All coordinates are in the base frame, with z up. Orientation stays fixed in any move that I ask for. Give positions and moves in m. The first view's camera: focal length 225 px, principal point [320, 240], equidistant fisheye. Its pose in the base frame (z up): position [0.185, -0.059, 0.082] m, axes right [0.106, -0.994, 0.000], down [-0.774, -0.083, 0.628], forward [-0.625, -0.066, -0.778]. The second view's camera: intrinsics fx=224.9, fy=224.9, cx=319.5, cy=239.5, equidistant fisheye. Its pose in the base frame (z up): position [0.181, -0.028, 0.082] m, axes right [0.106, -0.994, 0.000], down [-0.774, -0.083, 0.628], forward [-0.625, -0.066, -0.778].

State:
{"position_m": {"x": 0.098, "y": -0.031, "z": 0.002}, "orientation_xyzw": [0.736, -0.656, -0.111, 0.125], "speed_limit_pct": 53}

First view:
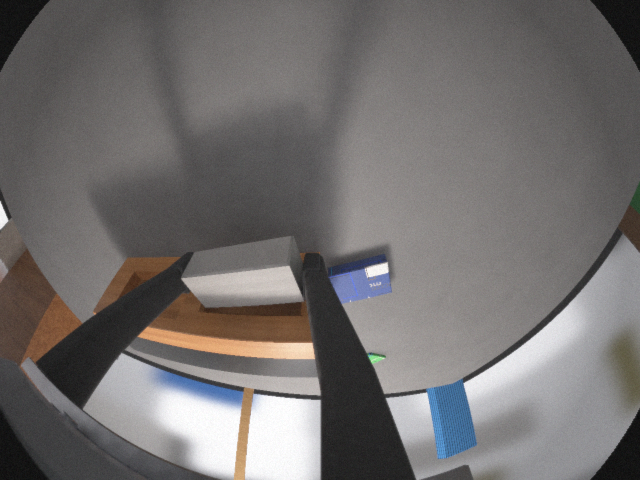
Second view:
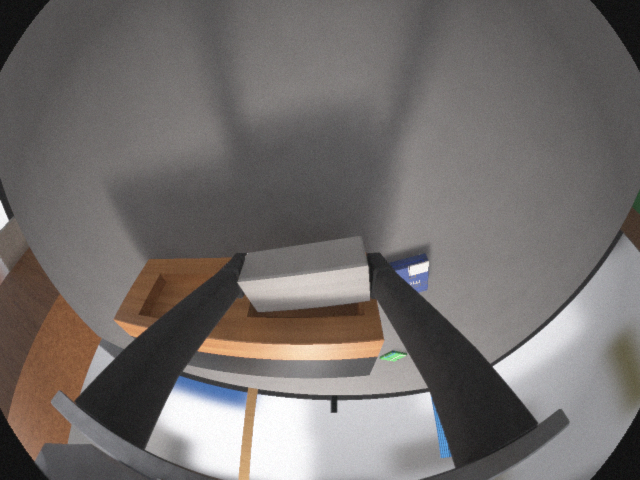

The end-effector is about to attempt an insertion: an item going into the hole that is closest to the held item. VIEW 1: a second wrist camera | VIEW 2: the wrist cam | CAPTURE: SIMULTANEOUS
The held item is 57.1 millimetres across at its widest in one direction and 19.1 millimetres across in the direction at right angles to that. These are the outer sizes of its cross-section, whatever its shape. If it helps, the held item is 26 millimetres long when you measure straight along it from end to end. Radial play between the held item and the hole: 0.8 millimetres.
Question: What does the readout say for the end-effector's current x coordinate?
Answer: 0.098
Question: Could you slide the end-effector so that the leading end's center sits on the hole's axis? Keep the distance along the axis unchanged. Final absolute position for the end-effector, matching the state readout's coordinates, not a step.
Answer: {"x": 0.097, "y": -0.026, "z": -0.001}
